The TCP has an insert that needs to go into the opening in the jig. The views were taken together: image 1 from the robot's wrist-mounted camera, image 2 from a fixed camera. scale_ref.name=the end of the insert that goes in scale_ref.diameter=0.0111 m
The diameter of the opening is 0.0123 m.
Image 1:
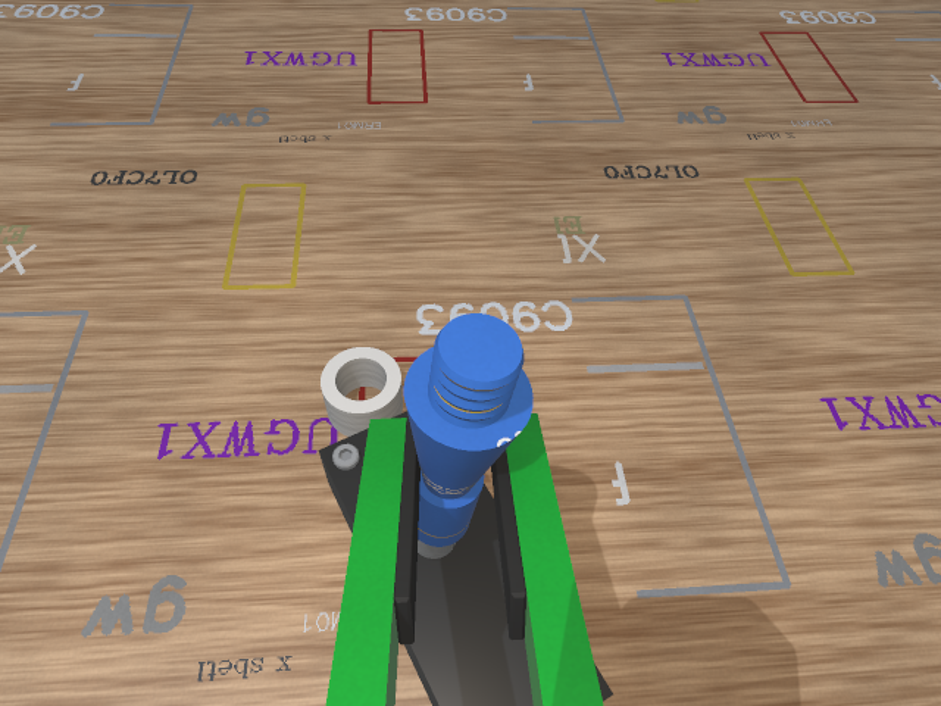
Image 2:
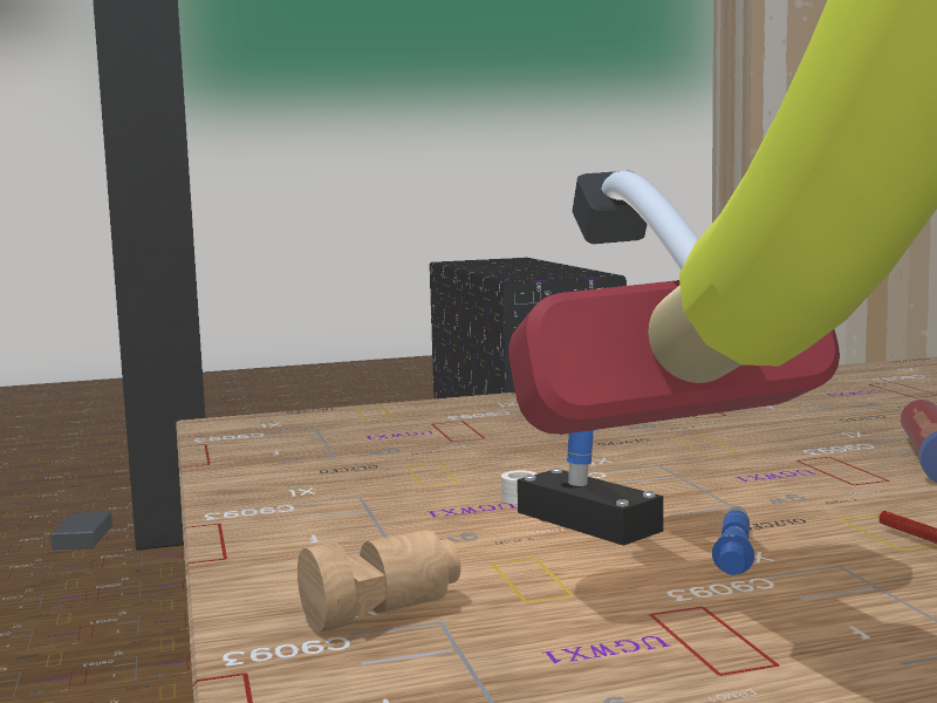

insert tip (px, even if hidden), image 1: [433, 536]

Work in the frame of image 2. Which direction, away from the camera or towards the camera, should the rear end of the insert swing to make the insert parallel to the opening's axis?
towards

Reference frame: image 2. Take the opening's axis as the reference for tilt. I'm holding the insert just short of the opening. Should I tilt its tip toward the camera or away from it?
Away from the camera.
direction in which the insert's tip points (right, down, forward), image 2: [-0.05, 0.99, 0.13]
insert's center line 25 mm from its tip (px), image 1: [443, 494]
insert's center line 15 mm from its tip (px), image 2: [579, 458]
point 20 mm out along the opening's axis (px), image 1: [421, 492]
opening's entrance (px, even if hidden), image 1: [422, 526]

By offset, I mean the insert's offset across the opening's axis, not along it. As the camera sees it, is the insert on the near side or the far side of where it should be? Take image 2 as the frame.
the near side

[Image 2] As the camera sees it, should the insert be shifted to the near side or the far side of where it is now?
the far side
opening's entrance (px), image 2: [571, 484]
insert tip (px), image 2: [577, 483]
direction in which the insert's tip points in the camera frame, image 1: [-0.12, 0.57, 0.81]
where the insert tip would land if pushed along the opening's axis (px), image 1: [433, 538]
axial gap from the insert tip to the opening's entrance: 1.1 mm
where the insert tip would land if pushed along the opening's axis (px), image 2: [577, 485]
